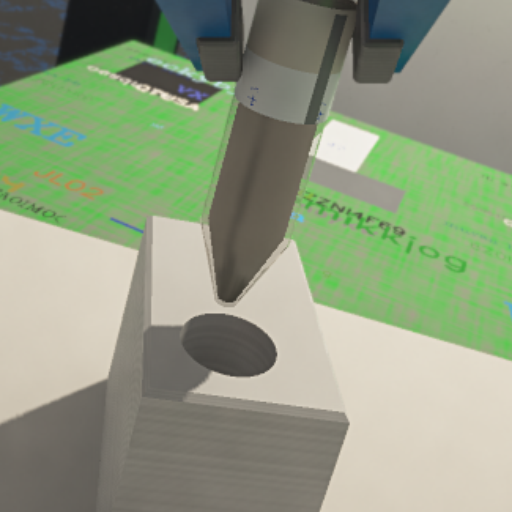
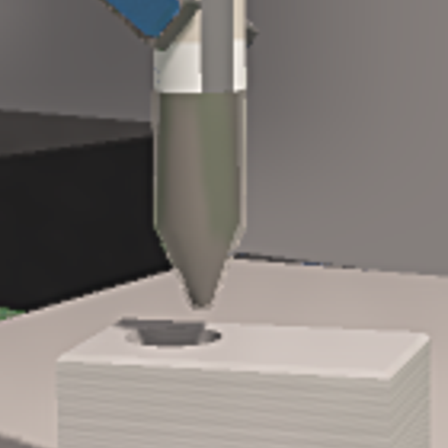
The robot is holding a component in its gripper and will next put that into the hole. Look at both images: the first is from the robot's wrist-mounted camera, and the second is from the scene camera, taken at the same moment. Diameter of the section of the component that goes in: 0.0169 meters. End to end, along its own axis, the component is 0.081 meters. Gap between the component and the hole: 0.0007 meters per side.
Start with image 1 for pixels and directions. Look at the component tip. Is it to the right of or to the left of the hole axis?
Left
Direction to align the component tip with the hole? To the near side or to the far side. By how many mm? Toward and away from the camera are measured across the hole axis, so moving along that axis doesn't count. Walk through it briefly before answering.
Image 1: lower end at [225, 300], hole at [229, 343]
Image 2: lower end at [201, 306], hole at [173, 336]
Let g be the gap along the axis, d the offset away from image 1's camera, and s the offset to the right in image 1
s ≈ -2.8 mm
In image 1 it looks 7.1 mm out along the axis: 0.83 g + 0.56 d + 0.01 s = 7.1
In image 2 it looks 5.3 mm across the axis (right is positive): 0.86 d - 0.52 s = 5.3
Solving: g = 5.6 mm, d = 4.5 mm
Answer: 4.5 mm to the near side
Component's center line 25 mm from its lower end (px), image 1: [259, 181]
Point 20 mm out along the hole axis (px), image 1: [256, 248]
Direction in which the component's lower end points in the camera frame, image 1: [-0.25, 0.93, 0.27]
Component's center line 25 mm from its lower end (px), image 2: [199, 171]
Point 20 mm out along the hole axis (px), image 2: [171, 229]
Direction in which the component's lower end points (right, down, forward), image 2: [0.02, 0.99, 0.16]
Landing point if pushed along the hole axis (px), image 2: [201, 336]
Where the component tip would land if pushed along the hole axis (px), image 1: [218, 325]
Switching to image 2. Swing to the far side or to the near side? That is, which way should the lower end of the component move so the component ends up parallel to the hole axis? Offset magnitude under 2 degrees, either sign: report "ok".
ok
